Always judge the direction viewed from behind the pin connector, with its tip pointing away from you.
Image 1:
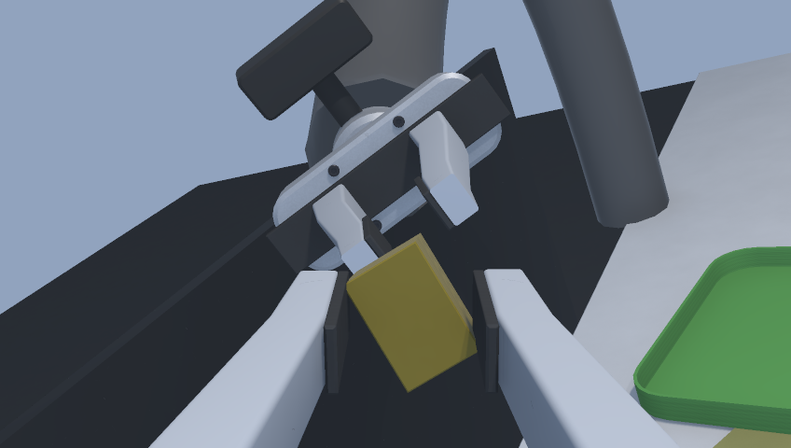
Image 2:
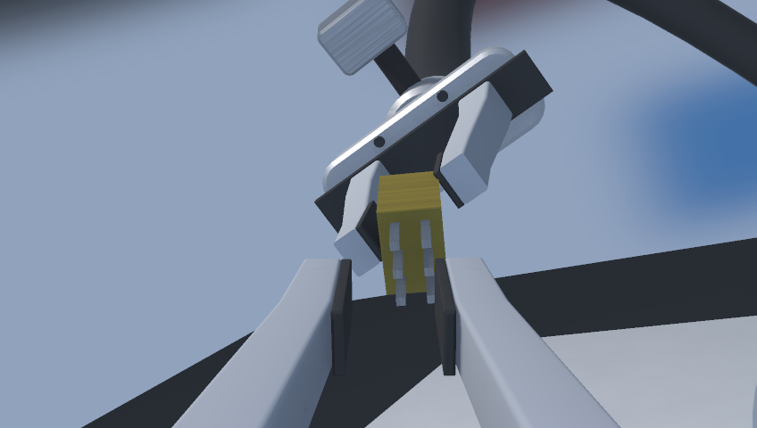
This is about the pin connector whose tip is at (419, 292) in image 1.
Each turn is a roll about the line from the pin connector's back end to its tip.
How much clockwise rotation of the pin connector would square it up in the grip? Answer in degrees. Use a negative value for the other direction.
30.8
